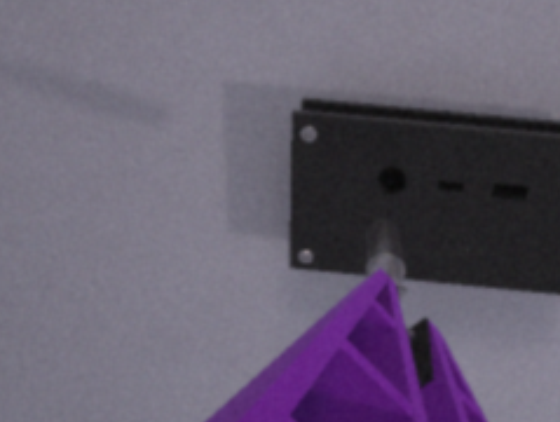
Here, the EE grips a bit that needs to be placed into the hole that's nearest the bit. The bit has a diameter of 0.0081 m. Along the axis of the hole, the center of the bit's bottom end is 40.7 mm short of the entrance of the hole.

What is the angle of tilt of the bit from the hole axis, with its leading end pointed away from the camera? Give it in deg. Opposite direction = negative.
8

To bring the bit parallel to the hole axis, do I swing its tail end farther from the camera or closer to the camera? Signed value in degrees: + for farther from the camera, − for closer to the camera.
8

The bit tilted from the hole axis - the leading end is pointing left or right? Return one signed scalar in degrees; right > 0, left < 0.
-4

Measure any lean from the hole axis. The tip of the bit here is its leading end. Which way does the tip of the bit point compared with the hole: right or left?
Left

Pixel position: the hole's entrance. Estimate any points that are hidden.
[392, 180]

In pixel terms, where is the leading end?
[382, 233]

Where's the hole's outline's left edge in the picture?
[377, 178]

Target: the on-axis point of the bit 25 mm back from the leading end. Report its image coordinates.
[384, 264]

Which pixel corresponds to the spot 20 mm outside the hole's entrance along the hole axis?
[388, 204]

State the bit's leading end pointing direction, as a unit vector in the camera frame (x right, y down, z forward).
[-0.01, -0.34, 0.94]

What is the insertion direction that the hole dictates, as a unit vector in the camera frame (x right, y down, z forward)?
[0.07, -0.46, 0.89]

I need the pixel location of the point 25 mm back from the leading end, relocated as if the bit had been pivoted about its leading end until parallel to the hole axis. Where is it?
[374, 278]

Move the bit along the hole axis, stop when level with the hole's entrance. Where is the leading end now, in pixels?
[390, 180]

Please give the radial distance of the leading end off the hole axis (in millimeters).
0.3 mm
